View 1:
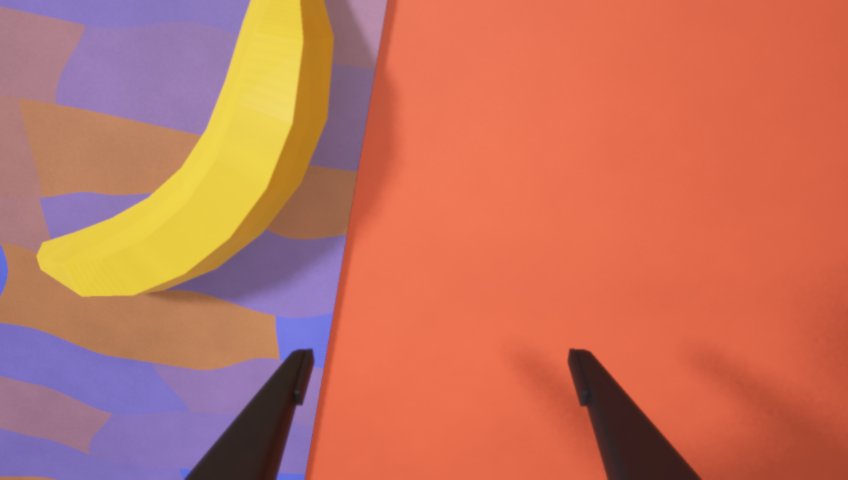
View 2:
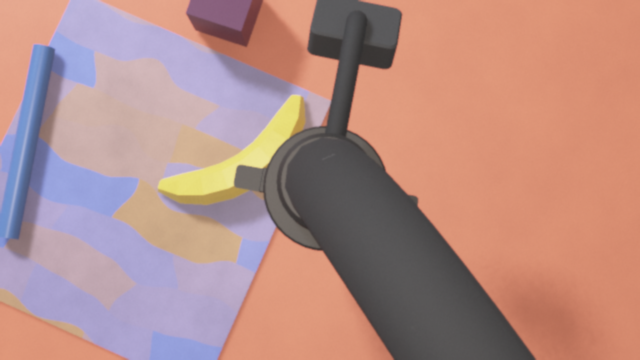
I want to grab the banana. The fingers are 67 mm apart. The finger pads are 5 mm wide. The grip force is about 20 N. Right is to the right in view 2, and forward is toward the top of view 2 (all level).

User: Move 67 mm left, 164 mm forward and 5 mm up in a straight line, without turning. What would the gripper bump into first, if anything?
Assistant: Nothing
